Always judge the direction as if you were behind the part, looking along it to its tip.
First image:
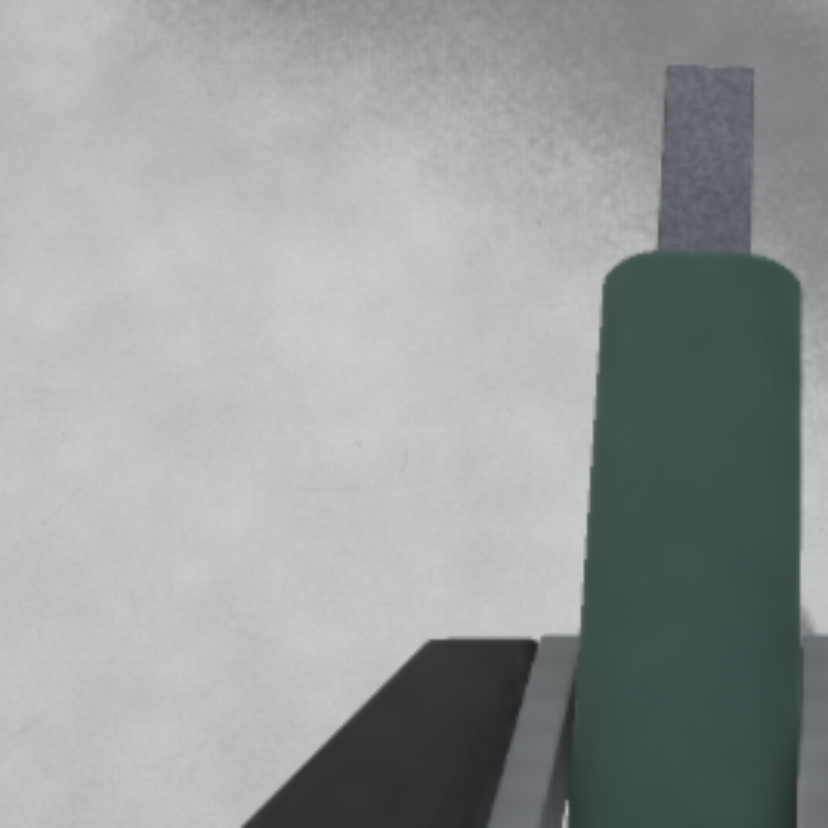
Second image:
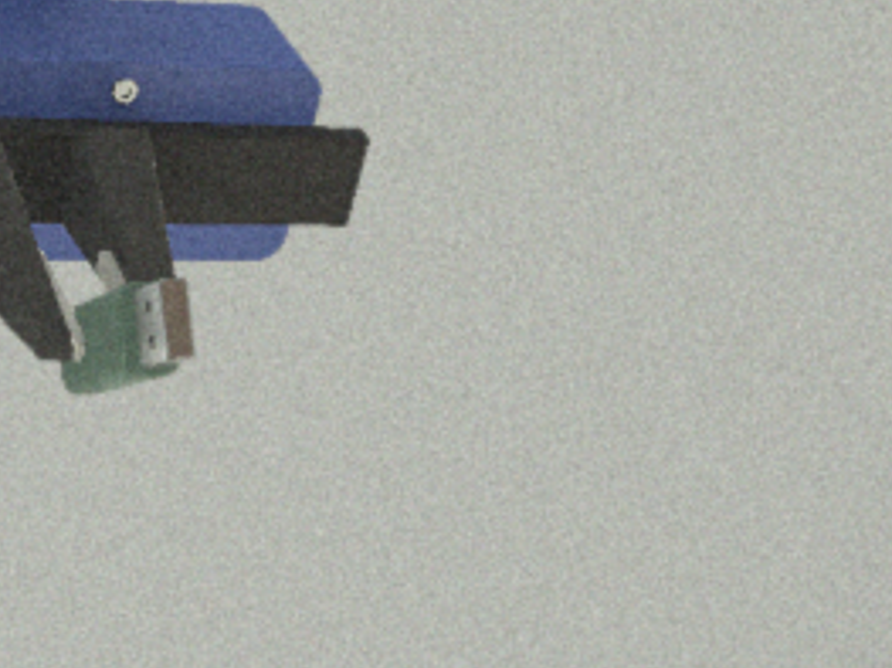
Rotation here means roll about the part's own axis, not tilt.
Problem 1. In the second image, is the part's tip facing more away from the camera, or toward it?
Toward
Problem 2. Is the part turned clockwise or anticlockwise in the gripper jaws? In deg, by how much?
Clockwise, 4 degrees
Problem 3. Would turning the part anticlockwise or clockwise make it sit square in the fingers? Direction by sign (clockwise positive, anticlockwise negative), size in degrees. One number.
-4
